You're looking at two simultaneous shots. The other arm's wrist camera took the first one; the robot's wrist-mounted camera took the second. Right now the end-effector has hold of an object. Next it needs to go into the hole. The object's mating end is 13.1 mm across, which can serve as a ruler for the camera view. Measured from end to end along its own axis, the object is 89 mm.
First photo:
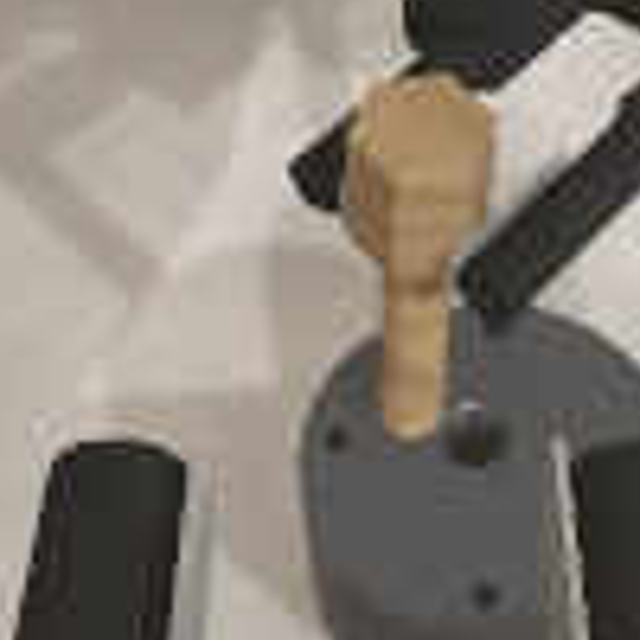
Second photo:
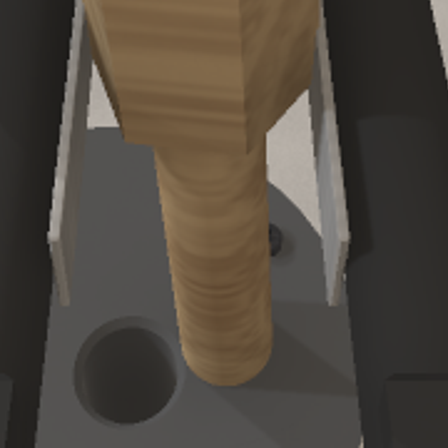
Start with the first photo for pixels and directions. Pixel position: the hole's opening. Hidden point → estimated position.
(474, 435)
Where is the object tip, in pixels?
(410, 410)
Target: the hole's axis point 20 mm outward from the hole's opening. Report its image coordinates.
(477, 382)
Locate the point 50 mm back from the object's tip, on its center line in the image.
(416, 267)
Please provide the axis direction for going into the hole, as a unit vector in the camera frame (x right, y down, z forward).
[0.02, 0.60, 0.80]
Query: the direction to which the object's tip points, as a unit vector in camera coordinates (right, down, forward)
[0.00, 0.59, 0.81]
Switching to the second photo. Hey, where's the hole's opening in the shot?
(129, 370)
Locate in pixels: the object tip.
(226, 339)
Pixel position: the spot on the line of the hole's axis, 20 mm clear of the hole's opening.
(118, 298)
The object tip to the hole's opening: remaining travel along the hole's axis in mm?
0.3 mm
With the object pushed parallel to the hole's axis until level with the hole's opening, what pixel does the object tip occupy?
(226, 340)
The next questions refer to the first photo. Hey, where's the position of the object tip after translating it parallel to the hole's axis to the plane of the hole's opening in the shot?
(410, 411)
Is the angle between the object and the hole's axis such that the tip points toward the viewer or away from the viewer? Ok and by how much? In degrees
away, 1 deg
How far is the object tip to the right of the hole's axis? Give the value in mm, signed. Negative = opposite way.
-13.4
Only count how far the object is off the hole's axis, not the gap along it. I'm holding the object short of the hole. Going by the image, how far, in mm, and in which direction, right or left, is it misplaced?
13.4 mm, left
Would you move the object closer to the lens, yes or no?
Yes
